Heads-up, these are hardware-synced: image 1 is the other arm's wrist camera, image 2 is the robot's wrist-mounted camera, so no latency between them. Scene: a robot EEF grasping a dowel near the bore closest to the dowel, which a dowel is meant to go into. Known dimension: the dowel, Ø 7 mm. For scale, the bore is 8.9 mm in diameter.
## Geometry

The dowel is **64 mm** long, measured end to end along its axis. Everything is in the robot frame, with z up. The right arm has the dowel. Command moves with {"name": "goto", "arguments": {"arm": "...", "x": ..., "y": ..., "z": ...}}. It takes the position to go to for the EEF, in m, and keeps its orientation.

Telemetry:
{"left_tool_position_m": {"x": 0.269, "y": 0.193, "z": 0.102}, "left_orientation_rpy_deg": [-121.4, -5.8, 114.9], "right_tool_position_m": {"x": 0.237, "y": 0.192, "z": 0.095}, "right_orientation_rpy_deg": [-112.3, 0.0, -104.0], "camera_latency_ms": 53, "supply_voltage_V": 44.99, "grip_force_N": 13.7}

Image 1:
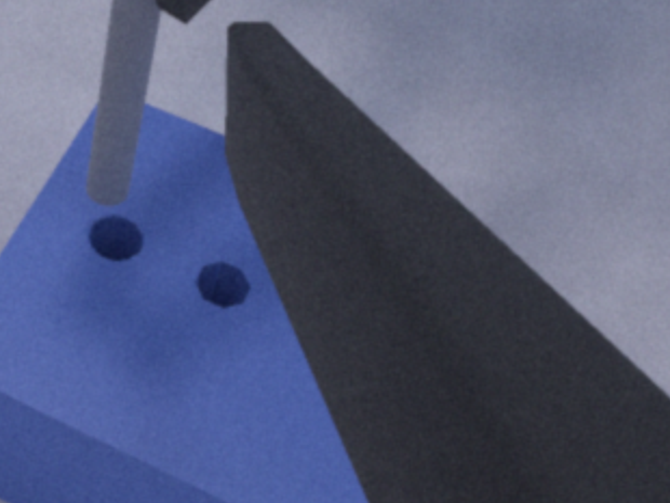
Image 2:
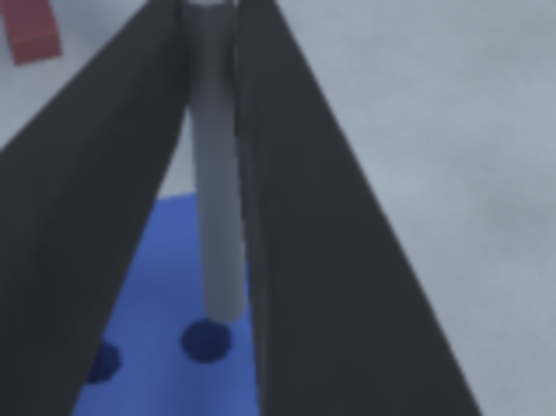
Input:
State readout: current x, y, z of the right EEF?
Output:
{"x": 0.237, "y": 0.192, "z": 0.095}
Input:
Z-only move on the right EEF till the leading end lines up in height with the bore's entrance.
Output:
{"name": "goto", "arguments": {"arm": "right", "x": 0.237, "y": 0.192, "z": 0.085}}
